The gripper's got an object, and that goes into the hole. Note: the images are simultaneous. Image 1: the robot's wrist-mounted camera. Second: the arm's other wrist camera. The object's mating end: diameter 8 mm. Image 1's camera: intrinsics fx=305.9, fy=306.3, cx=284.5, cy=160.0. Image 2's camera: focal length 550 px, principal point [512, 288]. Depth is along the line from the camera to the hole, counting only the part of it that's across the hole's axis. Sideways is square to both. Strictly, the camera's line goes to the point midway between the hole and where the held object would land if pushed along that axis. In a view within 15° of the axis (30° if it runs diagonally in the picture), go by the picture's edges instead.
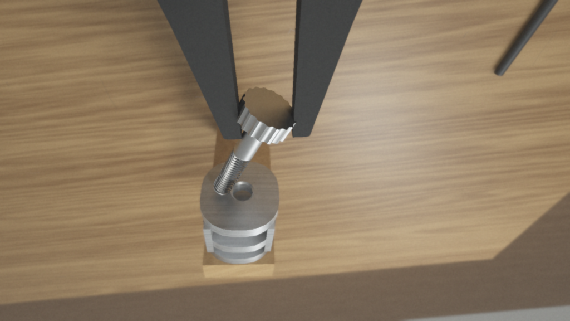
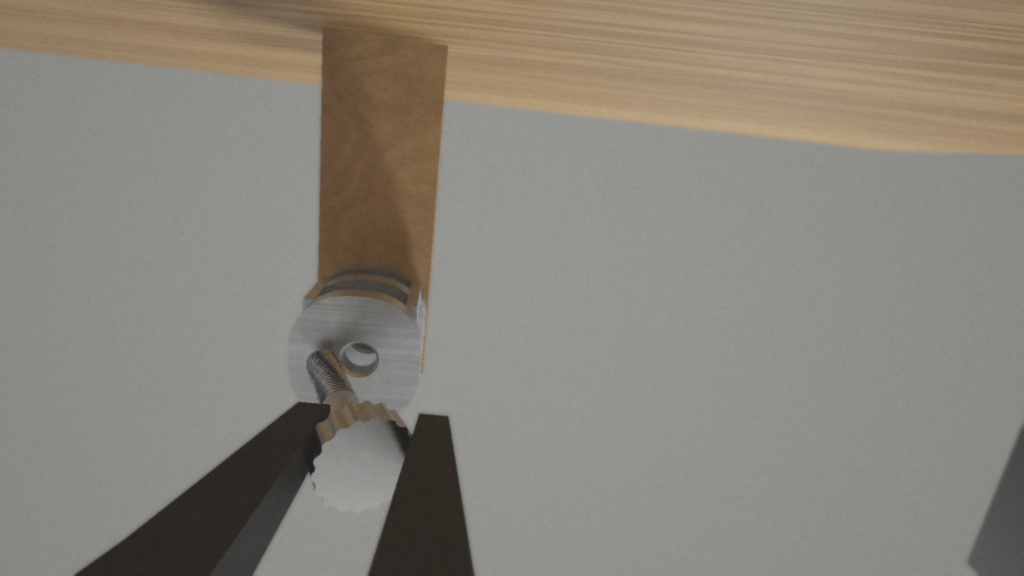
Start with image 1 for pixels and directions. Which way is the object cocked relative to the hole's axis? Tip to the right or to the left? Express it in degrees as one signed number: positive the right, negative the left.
-21
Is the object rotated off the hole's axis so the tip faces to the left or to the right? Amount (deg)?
Left, 21°
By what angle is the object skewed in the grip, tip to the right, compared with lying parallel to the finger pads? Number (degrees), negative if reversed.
-27
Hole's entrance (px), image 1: [242, 191]
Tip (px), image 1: [221, 187]
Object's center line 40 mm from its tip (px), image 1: [260, 124]
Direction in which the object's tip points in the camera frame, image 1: [-0.47, 0.60, 0.65]
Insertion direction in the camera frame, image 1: [-0.12, 0.64, 0.76]
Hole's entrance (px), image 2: [358, 359]
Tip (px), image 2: [321, 362]
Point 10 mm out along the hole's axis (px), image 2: [352, 376]
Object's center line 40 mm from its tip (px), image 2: [356, 443]
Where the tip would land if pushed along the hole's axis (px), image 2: [323, 358]
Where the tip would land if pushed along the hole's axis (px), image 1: [221, 191]
